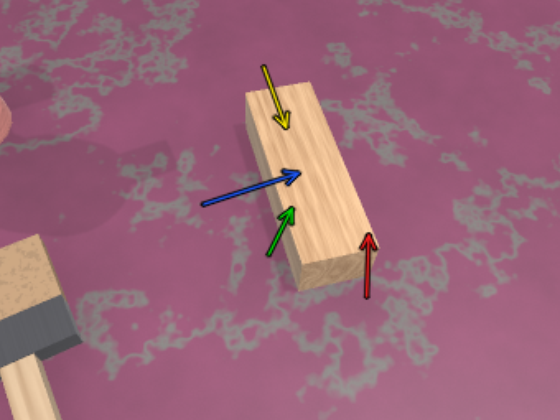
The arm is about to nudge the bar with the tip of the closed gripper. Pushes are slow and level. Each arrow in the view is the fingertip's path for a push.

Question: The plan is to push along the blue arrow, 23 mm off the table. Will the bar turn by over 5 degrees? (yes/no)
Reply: no
